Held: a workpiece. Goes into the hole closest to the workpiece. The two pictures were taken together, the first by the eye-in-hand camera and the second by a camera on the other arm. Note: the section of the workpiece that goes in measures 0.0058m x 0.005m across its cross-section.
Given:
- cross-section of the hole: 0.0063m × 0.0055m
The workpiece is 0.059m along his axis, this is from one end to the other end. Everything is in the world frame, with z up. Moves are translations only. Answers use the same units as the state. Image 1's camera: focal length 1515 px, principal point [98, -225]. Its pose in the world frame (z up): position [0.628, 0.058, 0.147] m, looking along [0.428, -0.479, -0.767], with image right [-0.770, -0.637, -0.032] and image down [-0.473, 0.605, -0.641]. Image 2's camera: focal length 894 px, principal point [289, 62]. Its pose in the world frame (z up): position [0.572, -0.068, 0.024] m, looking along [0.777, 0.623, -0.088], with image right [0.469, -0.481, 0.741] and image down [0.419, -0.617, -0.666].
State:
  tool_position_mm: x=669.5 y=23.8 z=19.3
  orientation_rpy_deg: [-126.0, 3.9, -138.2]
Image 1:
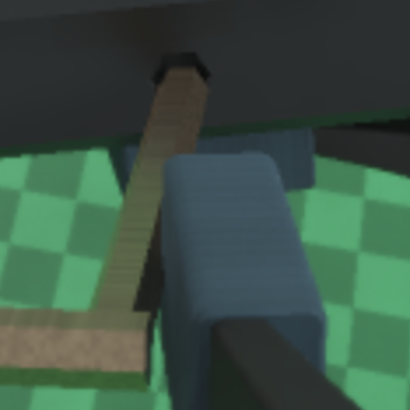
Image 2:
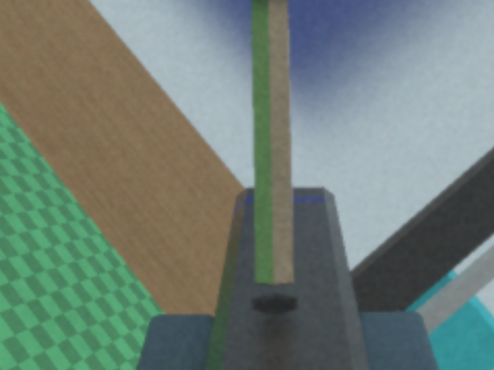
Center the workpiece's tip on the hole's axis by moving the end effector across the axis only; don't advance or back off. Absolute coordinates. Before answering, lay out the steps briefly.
Now at x=669.5 y=23.8 z=19.3
Move by x=-0.1 y=0.1 z=-0.1
x: 669.5 - 0.1 = 669.4
y: 23.8 + 0.1 = 23.9
z: 19.3 - 0.1 = 19.2
Answer: x=669.4 y=23.9 z=19.2
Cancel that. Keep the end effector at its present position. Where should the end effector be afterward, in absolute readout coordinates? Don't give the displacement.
x=669.5 y=23.8 z=19.3
